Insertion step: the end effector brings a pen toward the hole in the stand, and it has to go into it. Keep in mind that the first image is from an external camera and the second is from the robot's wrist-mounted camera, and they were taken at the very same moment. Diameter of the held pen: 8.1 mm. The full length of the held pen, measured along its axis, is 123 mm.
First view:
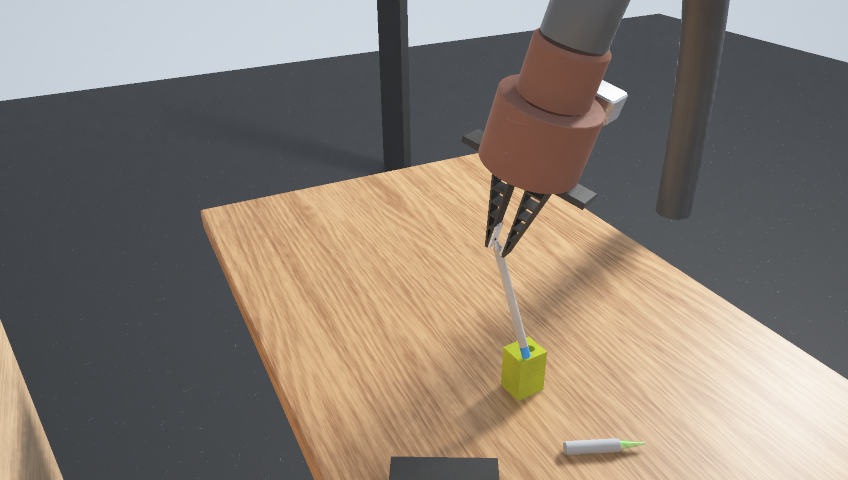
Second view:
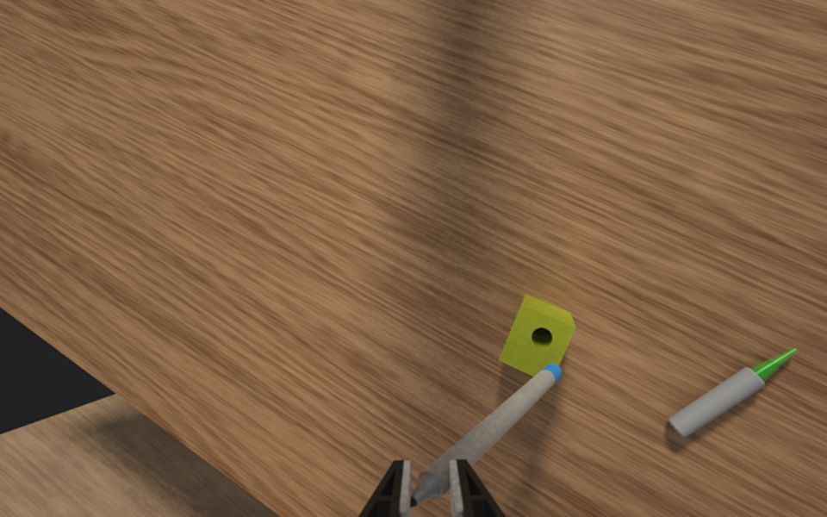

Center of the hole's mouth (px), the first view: (529, 348)
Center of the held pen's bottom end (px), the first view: (526, 357)
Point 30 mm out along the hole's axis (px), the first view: (531, 323)
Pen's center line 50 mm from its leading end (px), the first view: (514, 310)
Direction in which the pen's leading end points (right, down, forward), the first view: [0.27, 0.90, 0.34]
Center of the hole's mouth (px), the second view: (541, 337)
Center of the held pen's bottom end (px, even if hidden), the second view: (554, 371)
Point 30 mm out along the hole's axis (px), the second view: (541, 352)
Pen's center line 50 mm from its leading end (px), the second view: (515, 406)
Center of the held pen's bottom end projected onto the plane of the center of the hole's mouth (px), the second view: (553, 369)
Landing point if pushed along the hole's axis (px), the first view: (526, 359)

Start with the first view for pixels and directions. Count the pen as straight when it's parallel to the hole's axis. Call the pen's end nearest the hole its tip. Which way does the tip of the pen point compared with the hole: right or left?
Right

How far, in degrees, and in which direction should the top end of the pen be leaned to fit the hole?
17° to the right

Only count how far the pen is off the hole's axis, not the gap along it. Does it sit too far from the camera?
No.

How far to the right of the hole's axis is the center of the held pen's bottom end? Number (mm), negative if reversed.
-2

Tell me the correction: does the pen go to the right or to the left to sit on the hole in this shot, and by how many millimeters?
To the right, 2 millimeters

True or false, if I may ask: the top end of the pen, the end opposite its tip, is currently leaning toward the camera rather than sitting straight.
False

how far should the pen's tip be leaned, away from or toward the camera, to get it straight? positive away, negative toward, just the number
+6°
